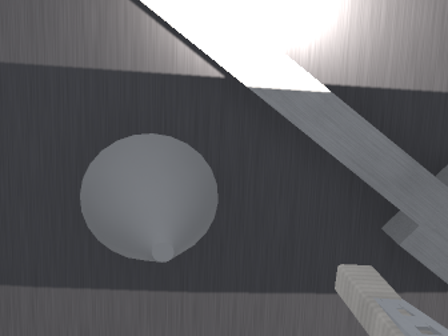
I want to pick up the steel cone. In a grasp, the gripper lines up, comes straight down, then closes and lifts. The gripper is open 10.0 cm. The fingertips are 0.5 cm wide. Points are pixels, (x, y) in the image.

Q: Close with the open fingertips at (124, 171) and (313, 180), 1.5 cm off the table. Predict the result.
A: A finger hits the steel cone on the way in.
